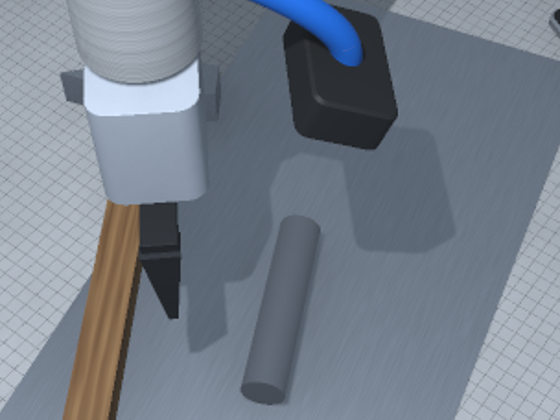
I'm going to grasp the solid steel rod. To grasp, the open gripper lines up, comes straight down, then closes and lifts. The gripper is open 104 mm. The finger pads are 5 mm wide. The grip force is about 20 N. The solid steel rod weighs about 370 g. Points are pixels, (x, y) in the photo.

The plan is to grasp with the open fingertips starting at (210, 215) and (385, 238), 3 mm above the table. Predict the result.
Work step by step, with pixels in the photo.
Way in: clear.
Between the pads: nothing. They close 4 mm to the side of it.
Answer: The fingers miss it, and close on air.
